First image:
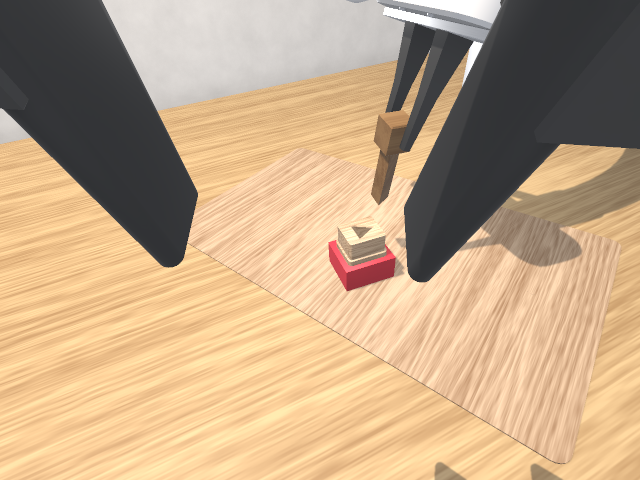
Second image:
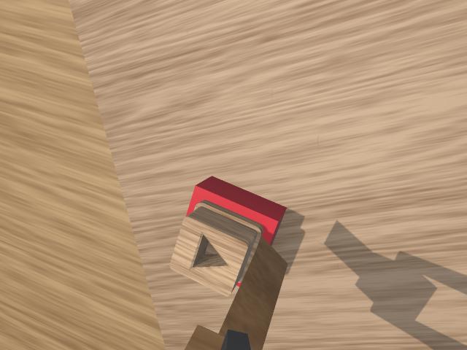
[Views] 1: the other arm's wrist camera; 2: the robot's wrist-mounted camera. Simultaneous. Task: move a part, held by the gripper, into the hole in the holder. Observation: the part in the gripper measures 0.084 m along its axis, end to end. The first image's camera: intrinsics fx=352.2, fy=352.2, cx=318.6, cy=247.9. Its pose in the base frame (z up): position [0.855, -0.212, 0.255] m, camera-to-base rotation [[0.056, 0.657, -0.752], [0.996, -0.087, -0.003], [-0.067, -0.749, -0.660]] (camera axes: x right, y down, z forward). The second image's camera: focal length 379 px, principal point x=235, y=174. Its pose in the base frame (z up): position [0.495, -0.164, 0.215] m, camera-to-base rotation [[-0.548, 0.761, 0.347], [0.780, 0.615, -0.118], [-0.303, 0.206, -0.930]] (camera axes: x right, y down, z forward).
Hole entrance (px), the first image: x=361, y=230
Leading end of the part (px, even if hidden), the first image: x=378, y=199
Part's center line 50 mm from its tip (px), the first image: x=389, y=155
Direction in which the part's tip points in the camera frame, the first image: [-0.05, 0.65, 0.76]
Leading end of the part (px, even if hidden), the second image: x=267, y=254
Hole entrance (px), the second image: x=207, y=256
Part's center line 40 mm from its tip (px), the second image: x=242, y=319
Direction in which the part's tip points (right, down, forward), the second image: [0.30, -0.38, 0.87]
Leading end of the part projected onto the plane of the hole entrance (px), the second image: x=273, y=243
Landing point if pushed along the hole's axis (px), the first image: x=378, y=210

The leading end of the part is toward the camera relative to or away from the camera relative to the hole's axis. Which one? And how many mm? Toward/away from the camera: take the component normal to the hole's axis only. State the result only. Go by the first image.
Away, 32 mm

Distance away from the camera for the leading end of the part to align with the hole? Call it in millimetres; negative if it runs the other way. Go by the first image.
-32

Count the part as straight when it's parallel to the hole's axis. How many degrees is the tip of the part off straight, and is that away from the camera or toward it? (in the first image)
7.5°, away from the camera

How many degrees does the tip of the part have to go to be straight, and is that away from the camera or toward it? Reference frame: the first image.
7.5°, toward the camera

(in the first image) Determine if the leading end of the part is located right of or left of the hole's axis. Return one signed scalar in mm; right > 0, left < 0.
16

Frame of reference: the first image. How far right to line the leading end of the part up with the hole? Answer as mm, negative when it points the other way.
-16
